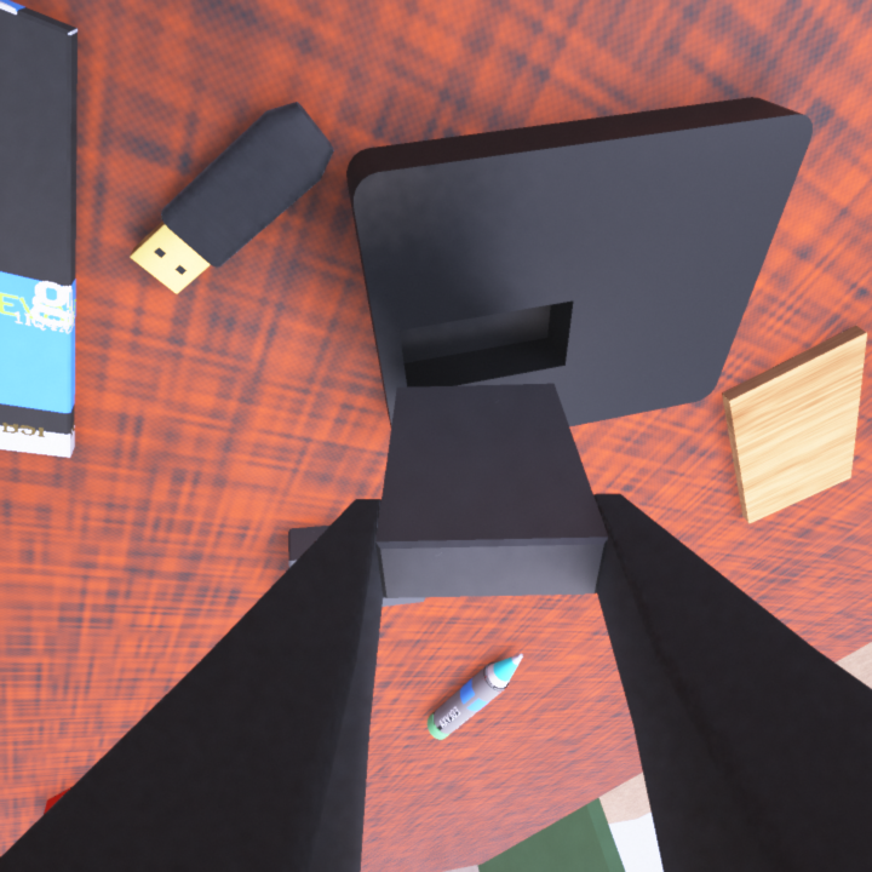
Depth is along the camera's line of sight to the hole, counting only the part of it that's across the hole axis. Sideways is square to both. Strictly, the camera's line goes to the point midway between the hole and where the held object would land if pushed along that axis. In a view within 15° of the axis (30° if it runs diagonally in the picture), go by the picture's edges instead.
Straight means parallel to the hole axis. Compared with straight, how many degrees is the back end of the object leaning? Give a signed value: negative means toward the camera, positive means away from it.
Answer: -13.2°

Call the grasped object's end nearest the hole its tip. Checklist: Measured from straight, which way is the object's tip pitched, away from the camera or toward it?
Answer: The tip is pitched 13.2° away from the camera.

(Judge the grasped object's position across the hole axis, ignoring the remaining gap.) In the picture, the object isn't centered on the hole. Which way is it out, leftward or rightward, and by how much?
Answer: Leftward, 9 mm

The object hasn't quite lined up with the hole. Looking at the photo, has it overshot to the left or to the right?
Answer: It has overshot to the left.

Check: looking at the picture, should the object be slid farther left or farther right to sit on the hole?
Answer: Farther right

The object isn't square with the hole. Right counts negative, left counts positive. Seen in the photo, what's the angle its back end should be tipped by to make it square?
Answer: -7.8°

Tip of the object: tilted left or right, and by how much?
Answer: Right by 7.8°

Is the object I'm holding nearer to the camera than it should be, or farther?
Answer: It's farther than it should be.

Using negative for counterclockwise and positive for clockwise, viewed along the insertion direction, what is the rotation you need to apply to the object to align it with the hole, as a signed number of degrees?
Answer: -2.8°

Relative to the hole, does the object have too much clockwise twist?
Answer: Yes.
